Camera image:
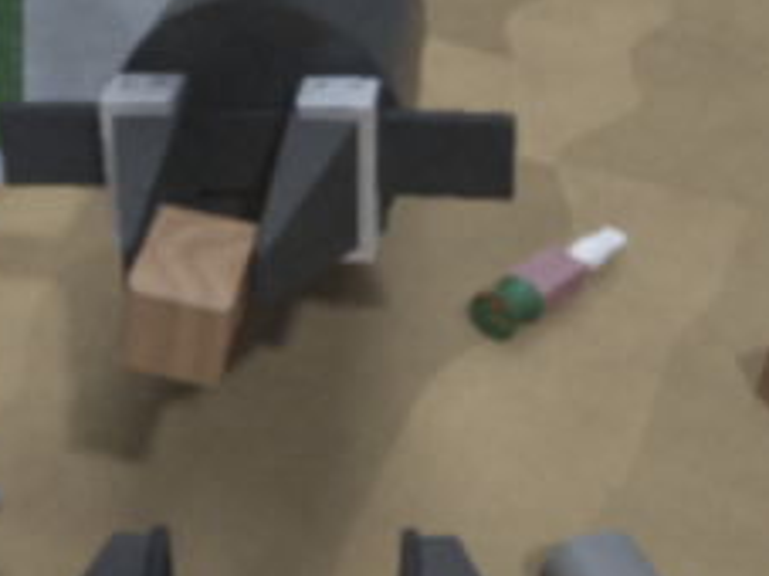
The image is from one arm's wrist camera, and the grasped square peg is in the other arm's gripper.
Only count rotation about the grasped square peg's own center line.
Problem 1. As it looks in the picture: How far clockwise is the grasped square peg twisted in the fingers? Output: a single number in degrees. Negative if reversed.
12
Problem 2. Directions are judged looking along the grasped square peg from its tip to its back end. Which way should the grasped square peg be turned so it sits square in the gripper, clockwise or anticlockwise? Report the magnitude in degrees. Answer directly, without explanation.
Anticlockwise, 12°
